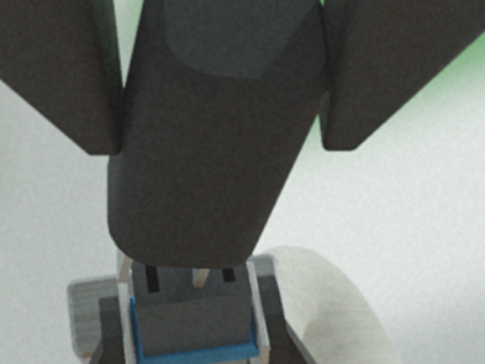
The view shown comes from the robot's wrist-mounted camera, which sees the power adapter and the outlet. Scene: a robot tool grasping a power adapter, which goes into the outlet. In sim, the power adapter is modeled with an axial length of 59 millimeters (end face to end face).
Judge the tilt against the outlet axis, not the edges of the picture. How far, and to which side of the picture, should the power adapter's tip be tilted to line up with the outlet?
13° to the right

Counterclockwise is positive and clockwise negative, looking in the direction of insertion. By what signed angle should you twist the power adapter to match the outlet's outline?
+5°

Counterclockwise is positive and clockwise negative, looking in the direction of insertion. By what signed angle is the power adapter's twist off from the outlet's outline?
-5°

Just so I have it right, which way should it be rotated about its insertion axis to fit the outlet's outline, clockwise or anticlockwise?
Anticlockwise

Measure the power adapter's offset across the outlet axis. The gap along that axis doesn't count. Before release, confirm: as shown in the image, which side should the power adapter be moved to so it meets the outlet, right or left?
Right

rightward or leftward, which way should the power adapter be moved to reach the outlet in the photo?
rightward

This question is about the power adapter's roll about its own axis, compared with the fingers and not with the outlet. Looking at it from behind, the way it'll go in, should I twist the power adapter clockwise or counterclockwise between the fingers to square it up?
clockwise
